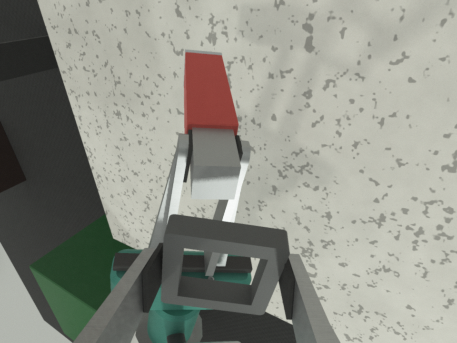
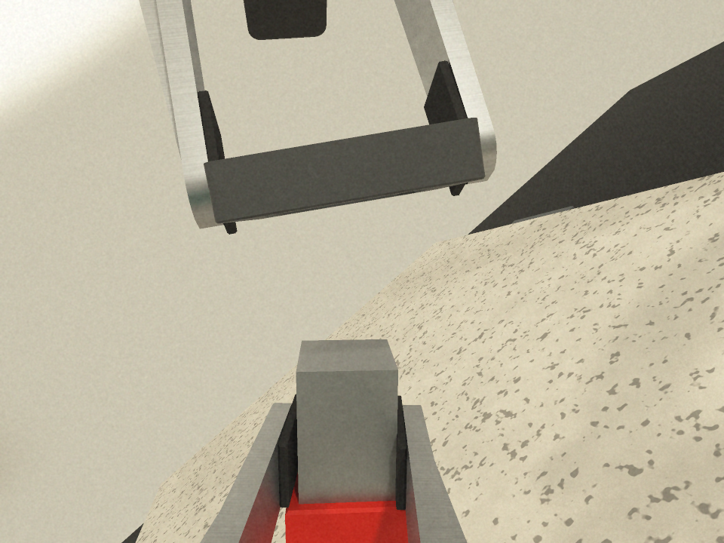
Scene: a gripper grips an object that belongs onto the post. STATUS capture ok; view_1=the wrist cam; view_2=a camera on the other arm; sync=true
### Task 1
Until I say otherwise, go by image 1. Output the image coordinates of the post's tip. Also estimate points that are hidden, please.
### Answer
(215, 183)
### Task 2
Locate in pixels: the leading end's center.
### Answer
(221, 258)
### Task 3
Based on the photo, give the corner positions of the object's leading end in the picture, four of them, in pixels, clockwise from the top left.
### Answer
(169, 212), (288, 229), (262, 295), (165, 282)
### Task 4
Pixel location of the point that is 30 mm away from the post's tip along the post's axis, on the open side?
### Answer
(221, 241)
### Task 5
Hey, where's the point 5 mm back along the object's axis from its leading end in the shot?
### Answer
(220, 270)
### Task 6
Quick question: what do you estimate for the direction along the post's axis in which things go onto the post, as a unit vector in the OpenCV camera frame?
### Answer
[-0.11, -0.66, 0.74]
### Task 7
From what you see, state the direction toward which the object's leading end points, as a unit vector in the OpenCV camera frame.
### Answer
[0.05, -0.60, 0.80]
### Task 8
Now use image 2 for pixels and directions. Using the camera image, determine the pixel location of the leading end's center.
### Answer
(349, 203)
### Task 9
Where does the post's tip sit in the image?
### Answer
(345, 354)
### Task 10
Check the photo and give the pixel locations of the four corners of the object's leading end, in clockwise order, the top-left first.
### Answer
(212, 224), (488, 177), (437, 189), (259, 219)
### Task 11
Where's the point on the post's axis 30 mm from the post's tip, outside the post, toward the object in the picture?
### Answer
(345, 210)
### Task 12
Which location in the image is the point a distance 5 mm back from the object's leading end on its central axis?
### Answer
(345, 175)
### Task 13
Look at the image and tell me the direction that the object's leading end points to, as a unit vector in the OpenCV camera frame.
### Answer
[0.17, 0.98, 0.12]
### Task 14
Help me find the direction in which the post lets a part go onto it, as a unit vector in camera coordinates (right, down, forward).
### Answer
[0.00, 0.99, 0.17]
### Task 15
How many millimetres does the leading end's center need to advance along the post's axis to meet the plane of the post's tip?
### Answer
31.8 mm
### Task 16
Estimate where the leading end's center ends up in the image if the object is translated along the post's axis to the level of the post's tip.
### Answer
(350, 368)
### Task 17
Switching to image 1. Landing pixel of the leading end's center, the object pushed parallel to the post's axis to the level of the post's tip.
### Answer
(214, 197)
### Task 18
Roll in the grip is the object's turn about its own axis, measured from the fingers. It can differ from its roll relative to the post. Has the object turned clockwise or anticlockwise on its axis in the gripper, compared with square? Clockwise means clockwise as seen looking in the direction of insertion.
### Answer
clockwise
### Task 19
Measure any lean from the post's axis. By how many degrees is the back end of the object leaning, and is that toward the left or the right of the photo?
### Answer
9°, toward the left.
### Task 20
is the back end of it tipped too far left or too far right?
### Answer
left
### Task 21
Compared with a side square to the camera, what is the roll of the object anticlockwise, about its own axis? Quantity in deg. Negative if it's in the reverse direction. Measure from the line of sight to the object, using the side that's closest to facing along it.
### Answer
-5
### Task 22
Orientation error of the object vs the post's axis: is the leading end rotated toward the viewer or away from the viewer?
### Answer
away
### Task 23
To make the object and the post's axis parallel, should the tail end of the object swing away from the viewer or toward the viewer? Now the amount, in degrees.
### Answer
away, 5 degrees
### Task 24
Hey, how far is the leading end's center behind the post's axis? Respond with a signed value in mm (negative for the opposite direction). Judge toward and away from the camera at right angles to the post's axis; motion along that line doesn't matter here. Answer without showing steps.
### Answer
8.2
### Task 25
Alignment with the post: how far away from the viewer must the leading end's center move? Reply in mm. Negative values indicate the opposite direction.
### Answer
-8.2
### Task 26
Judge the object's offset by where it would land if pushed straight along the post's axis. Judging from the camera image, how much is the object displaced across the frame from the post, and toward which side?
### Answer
1.0 mm toward the left
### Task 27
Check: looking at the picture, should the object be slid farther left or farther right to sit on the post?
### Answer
Farther right
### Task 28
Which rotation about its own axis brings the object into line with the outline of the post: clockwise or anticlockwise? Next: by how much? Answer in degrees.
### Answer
anticlockwise, 1 degree
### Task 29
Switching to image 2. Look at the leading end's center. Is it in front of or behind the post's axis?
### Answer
in front
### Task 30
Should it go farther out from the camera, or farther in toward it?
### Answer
Farther out from the camera, 8.2 mm.
